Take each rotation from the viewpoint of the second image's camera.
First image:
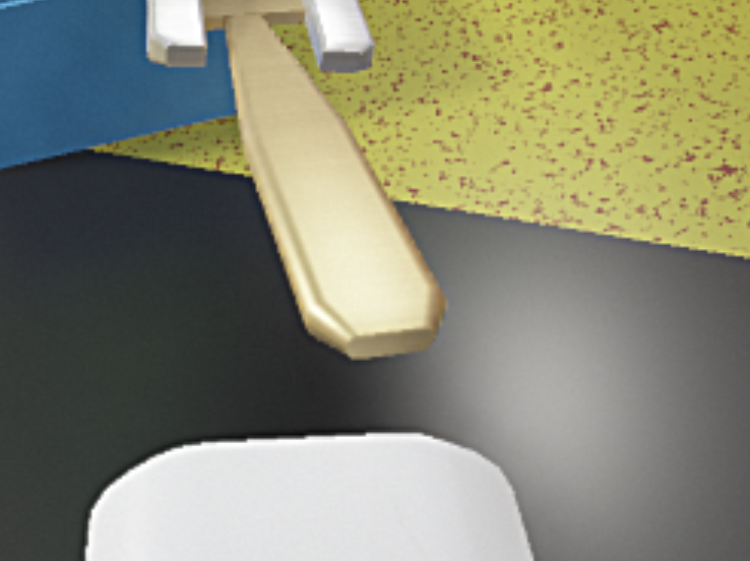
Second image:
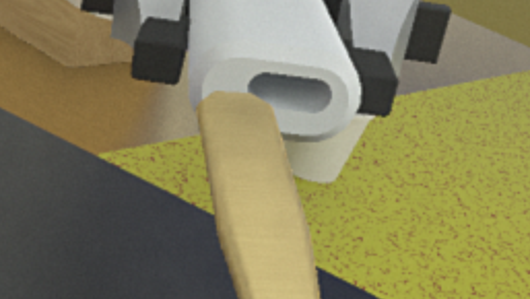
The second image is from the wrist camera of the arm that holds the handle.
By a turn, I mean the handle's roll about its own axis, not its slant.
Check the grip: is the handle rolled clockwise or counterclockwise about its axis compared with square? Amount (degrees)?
clockwise, 5 degrees
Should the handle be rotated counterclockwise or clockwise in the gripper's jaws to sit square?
counterclockwise
